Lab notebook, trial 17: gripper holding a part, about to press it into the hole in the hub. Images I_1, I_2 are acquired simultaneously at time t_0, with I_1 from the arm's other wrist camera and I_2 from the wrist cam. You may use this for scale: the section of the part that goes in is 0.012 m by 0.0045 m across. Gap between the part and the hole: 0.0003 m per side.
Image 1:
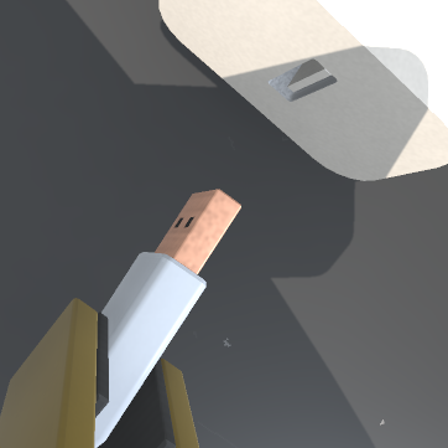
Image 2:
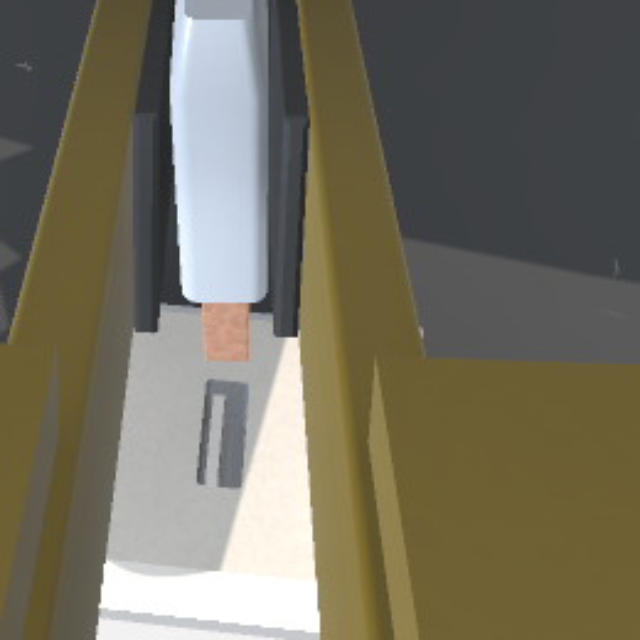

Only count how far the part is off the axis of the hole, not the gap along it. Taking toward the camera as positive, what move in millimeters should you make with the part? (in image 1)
3.6 mm
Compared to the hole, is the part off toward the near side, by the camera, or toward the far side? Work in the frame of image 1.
Toward the far side, 3.6 mm.
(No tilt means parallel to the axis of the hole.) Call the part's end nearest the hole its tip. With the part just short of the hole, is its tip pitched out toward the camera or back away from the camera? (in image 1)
Out toward the camera
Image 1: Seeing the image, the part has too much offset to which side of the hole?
The left
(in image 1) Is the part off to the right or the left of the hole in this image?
The left
